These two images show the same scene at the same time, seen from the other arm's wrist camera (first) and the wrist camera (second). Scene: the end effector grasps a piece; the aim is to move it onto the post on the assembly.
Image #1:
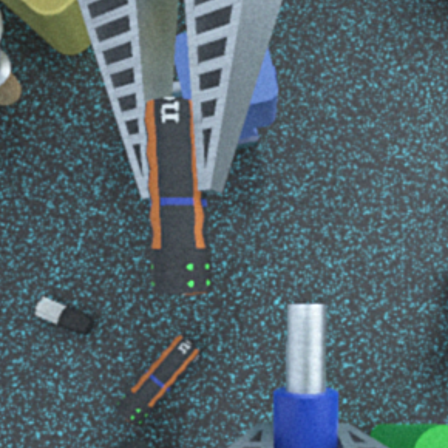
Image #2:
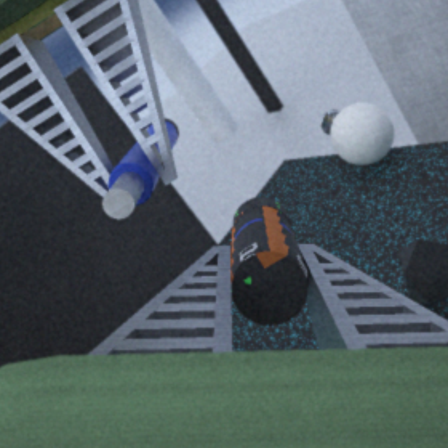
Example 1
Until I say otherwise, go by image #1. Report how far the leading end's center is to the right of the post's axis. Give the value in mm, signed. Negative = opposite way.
-35.3

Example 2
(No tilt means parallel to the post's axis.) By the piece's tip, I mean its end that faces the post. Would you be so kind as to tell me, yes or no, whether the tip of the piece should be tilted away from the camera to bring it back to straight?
No

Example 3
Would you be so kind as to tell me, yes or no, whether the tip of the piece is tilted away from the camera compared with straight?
Yes

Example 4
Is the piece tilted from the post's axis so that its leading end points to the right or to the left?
right

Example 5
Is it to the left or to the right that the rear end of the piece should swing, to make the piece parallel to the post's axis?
right

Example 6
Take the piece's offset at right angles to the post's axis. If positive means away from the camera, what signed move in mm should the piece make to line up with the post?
-32.2 mm
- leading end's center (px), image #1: [183, 292]
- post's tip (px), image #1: [306, 304]
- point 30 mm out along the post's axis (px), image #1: [307, 187]
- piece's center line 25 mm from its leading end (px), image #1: [179, 211]
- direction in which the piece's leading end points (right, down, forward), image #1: [0.02, 0.99, 0.16]
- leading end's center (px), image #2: [261, 224]
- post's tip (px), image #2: [118, 203]
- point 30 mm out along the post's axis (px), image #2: [96, 238]
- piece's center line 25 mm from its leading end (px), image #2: [264, 247]
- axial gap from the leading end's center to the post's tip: 3.8 mm
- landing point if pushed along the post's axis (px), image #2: [260, 220]
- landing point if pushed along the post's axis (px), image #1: [183, 304]

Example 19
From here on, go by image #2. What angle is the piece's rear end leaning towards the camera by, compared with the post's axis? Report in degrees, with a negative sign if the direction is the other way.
5.4

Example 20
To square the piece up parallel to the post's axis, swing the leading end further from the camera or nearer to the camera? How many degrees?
5.4 degrees nearer
